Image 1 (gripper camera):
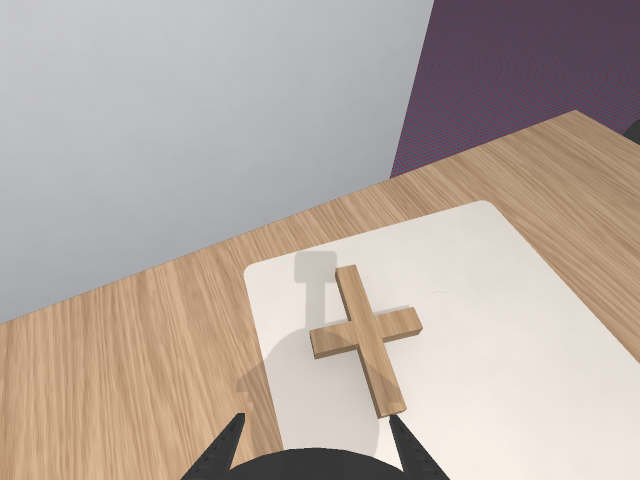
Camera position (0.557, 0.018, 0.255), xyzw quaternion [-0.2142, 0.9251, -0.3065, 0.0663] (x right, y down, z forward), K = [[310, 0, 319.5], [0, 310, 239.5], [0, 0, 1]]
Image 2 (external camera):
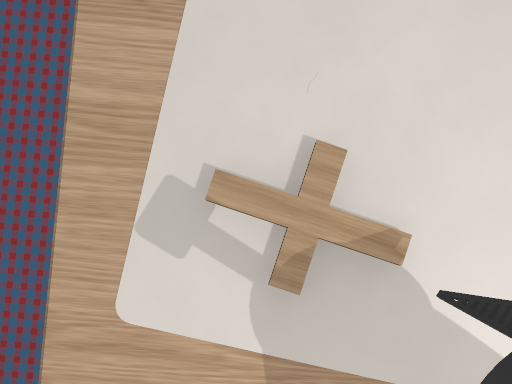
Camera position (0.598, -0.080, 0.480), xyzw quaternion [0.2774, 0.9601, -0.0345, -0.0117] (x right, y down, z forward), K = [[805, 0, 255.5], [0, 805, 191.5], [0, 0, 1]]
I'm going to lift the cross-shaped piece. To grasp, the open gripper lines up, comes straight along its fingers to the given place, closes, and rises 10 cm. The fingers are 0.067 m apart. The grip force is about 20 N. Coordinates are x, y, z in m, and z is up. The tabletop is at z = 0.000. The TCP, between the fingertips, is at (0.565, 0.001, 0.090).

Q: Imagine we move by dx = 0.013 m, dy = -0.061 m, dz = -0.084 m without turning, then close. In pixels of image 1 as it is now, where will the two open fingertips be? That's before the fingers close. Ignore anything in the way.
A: (293, 344) and (378, 345)

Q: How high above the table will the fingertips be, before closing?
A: 0.006 m

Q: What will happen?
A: A finger hits the cross-shaped piece on the way in.
